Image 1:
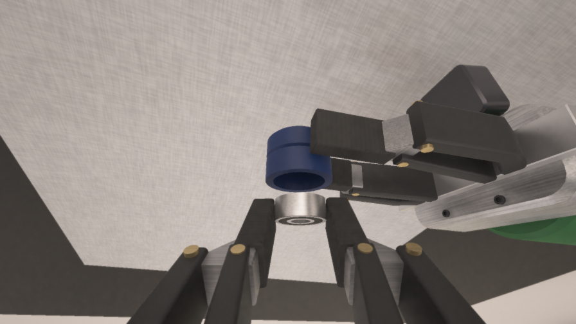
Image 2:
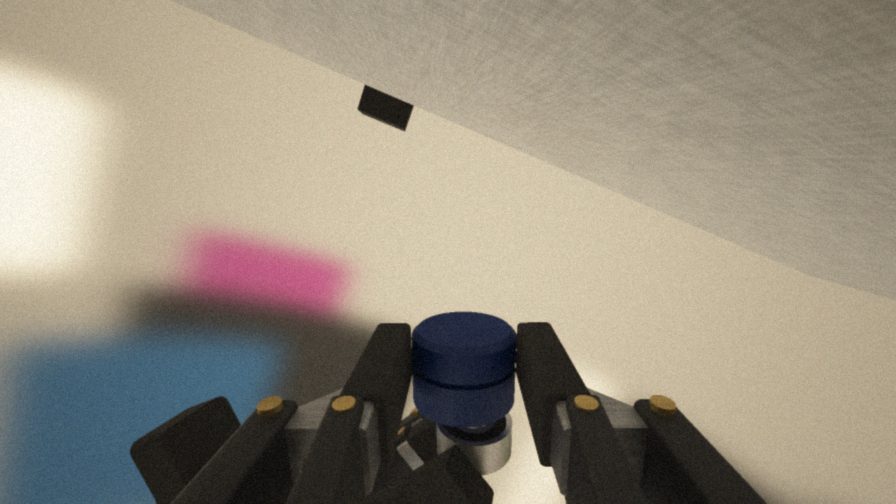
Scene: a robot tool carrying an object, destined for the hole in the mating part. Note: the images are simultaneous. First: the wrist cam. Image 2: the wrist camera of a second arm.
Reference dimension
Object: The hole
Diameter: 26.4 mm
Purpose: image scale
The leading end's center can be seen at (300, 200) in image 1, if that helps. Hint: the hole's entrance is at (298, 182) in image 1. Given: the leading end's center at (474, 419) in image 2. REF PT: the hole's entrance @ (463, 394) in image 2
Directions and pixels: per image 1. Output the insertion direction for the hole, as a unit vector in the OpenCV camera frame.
[-0.01, -0.91, 0.42]
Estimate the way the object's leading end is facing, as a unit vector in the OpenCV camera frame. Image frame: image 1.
[-0.01, -0.91, 0.42]
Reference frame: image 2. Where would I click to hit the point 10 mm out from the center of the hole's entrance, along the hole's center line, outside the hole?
(463, 420)
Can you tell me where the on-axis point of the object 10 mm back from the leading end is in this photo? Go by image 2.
(474, 445)
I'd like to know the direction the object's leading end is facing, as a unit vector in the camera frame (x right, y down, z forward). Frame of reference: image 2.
[0.00, -0.98, -0.18]
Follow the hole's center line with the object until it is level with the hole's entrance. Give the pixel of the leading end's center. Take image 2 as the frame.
(474, 396)
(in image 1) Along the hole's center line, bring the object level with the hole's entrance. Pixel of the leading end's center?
(299, 184)
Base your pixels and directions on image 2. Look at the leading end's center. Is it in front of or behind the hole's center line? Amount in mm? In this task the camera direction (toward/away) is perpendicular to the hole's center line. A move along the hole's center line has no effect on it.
in front, 1.3 mm
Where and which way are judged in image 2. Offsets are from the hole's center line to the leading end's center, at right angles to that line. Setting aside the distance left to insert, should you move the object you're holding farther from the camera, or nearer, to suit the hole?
Farther
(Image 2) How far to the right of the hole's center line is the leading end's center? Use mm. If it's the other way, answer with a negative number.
3.7
